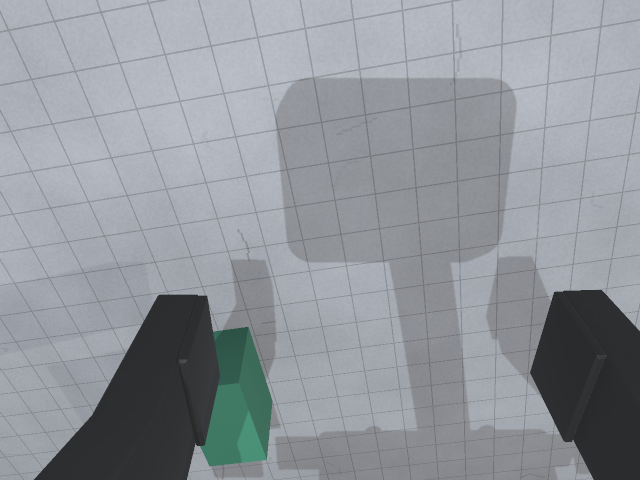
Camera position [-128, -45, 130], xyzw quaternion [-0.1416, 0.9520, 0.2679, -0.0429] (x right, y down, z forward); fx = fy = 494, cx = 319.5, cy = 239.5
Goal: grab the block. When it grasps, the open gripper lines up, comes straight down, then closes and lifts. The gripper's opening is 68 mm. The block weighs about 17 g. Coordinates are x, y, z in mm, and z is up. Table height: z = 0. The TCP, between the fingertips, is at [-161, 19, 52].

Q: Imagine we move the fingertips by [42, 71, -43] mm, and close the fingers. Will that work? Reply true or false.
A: true

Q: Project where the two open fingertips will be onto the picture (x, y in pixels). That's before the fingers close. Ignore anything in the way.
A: [75, 374] and [275, 371]

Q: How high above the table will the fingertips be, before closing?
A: 10 mm
